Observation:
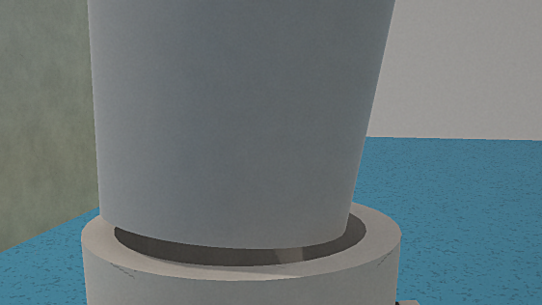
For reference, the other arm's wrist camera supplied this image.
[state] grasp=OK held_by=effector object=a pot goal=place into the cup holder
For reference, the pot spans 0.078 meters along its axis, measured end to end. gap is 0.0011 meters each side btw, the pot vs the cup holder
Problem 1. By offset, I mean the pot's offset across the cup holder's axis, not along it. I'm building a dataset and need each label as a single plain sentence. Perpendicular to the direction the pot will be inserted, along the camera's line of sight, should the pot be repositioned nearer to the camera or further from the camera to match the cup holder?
It should be repositioned further from the camera.
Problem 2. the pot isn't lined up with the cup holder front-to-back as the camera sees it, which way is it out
forward, toward the camera
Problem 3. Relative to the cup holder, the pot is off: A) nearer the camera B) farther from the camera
A
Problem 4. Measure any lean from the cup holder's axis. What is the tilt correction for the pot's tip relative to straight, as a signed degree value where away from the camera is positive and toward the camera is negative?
+2.8°
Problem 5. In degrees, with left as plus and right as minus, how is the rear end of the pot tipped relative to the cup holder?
-4.9°
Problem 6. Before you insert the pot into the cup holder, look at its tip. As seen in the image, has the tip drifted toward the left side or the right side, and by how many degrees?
The left side, 4.9 degrees
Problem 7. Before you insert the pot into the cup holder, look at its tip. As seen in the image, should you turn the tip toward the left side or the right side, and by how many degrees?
The right side, 4.9 degrees
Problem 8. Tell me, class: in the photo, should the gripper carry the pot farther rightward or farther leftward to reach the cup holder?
It should carry it farther rightward.
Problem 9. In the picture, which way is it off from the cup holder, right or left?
left
